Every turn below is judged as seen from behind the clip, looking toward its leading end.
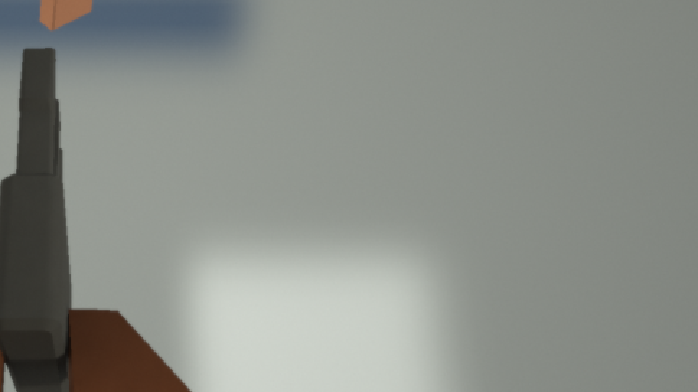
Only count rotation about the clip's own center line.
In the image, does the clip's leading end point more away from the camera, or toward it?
Away
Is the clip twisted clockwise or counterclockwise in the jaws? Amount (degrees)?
Counterclockwise, 5°
